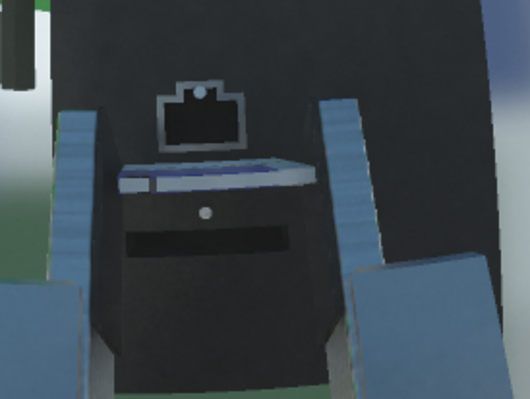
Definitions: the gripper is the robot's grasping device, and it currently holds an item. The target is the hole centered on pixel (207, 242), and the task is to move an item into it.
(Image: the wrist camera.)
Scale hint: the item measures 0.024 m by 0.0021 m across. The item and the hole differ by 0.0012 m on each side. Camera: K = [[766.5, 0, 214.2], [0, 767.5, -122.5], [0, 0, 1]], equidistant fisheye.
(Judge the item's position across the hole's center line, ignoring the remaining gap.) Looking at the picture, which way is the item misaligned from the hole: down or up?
Up
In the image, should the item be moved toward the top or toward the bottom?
Bottom
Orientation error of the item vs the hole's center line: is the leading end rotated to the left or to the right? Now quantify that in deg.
left, 5 degrees
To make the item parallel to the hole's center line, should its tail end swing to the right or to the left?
left
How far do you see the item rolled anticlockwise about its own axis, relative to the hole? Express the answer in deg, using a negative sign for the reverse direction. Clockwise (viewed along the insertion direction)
0
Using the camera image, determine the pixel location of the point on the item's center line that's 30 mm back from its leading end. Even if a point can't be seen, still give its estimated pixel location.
(217, 180)
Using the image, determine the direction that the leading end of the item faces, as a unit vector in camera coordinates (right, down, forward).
[-0.08, 0.32, 0.94]
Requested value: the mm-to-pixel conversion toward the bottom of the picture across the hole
5.9
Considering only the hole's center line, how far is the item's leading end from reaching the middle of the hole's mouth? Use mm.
Hard to tell when looking along the axis: probably 0 to 8 mm. A look from the side would help.
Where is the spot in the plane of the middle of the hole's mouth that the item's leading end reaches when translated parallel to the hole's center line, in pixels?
(200, 168)
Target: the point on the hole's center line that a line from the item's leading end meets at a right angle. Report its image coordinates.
(207, 243)
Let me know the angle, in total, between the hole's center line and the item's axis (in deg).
5 degrees
